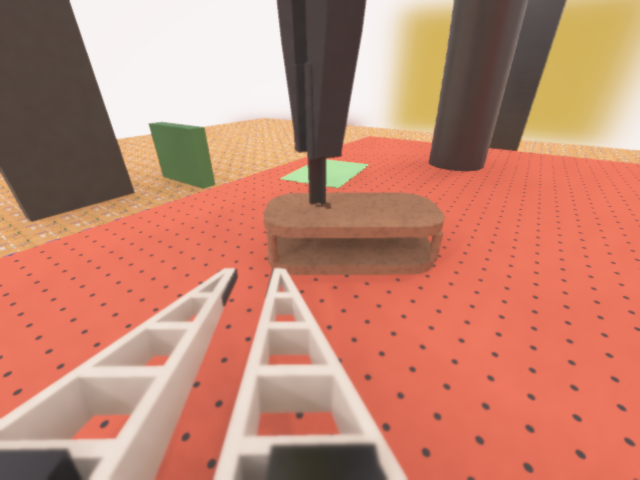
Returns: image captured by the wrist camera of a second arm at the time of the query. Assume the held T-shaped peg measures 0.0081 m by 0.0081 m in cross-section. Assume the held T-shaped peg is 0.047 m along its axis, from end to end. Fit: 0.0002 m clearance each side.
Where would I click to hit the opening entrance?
(323, 205)

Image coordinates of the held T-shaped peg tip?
(316, 202)

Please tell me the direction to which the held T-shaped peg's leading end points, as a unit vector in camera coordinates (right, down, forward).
[0.01, 0.77, 0.64]

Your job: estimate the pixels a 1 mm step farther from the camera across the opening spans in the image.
0.7

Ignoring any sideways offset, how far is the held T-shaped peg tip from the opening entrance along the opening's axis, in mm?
2.1 mm

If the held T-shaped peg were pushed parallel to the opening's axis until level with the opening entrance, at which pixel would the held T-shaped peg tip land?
(316, 205)

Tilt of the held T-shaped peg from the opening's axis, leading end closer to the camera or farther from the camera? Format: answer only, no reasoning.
Farther

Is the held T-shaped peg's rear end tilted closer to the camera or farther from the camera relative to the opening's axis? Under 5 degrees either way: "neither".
Closer

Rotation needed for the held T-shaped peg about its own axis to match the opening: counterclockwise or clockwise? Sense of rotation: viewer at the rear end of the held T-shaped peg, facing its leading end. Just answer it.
Clockwise

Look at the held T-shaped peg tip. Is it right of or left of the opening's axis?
Left
